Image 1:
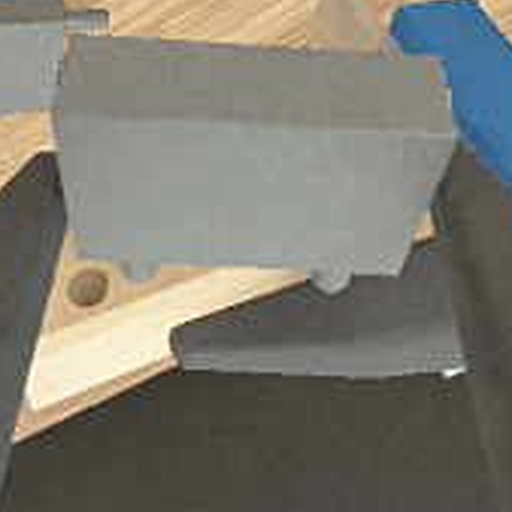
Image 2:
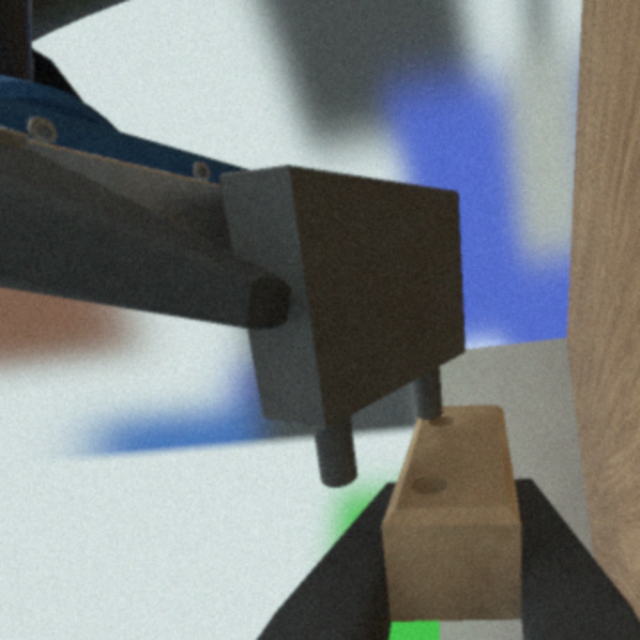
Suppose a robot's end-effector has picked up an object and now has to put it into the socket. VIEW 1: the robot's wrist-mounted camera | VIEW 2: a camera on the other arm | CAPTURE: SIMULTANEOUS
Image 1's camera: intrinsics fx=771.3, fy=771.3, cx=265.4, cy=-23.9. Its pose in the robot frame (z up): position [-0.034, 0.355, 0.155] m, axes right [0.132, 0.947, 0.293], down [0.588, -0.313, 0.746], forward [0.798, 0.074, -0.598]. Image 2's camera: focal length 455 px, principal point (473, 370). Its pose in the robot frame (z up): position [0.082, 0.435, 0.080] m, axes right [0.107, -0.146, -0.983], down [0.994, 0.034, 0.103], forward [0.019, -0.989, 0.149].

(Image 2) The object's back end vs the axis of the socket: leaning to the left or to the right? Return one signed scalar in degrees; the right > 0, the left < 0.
-1

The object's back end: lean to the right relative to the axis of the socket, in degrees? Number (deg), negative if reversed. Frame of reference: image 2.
-1

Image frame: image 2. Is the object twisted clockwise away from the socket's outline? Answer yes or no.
Yes

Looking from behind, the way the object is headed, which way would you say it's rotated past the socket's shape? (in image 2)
Clockwise.

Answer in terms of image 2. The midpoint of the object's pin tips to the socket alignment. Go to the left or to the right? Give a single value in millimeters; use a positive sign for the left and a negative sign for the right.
-9.6

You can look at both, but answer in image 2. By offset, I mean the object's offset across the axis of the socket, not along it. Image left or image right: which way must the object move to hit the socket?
Image right

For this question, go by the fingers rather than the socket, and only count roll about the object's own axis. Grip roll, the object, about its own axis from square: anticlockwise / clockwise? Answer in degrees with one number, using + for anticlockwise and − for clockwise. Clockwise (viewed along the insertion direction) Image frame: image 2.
-1

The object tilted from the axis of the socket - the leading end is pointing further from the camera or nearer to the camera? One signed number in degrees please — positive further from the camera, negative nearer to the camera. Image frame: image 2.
0

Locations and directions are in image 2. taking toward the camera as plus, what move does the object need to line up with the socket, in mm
-5.7 mm

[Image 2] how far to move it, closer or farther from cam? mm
farther, 5.7 mm

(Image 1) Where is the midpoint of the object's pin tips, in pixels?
(235, 270)

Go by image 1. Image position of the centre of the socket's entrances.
(177, 254)

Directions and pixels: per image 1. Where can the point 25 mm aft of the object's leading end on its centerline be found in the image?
(244, 191)

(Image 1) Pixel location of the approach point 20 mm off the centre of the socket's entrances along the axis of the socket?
(176, 193)

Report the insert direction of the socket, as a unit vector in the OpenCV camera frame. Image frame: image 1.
[-0.07, 0.73, 0.68]

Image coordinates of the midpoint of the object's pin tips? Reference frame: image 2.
(391, 443)

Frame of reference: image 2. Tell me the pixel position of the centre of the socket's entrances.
(436, 448)

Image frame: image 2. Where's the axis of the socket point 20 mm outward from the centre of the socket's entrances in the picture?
(431, 362)

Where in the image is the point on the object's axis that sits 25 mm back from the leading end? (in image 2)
(379, 324)

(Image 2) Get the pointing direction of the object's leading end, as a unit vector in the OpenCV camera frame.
[0.04, 0.96, 0.28]

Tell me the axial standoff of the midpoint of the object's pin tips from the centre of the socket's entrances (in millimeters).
4.8 mm

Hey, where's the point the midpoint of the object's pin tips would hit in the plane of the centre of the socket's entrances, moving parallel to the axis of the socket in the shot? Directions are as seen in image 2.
(393, 464)

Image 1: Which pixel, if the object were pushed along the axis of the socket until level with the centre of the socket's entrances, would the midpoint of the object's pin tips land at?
(234, 283)
